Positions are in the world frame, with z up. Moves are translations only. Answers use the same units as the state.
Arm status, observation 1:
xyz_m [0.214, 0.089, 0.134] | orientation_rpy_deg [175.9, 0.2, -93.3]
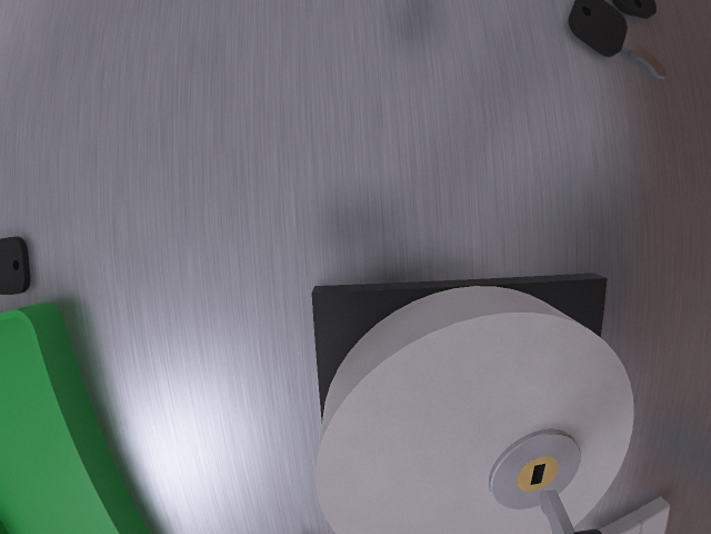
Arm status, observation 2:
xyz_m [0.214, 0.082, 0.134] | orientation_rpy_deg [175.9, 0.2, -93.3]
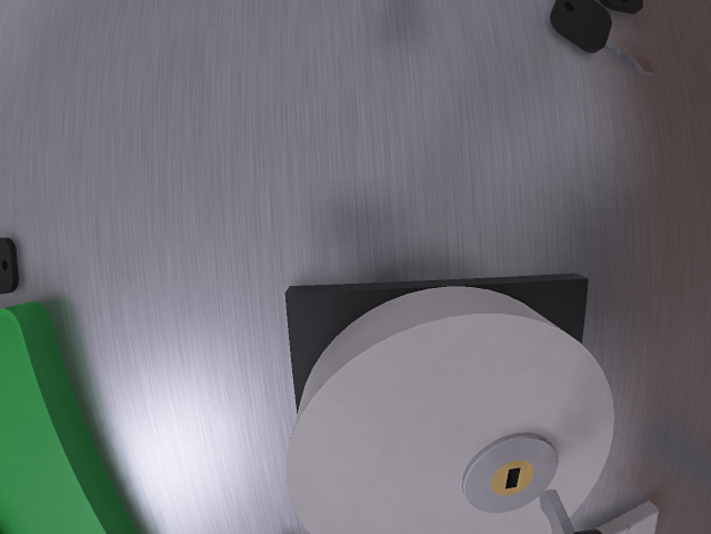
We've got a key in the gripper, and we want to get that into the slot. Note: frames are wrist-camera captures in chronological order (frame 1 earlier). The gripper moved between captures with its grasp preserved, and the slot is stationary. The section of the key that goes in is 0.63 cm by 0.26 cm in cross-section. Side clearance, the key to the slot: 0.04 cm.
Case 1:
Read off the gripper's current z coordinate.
0.134 m
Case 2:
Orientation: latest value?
[175.9, 0.2, -93.3]
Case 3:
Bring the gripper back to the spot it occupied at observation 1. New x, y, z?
[0.214, 0.089, 0.134]
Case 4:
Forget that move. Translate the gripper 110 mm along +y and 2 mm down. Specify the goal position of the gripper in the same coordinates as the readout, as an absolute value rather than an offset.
[0.214, 0.192, 0.132]
